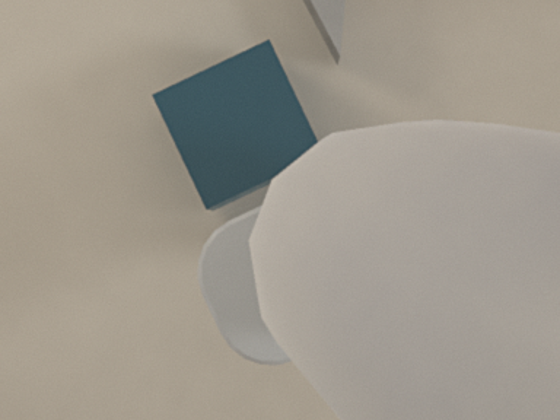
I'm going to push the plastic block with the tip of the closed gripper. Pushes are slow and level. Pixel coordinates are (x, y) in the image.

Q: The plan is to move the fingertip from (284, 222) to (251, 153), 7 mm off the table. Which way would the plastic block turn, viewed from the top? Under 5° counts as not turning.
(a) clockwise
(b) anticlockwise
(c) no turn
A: c

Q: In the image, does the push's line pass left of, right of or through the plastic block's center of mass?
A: Through it

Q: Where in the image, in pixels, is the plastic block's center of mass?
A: (240, 129)

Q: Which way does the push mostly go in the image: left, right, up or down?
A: up
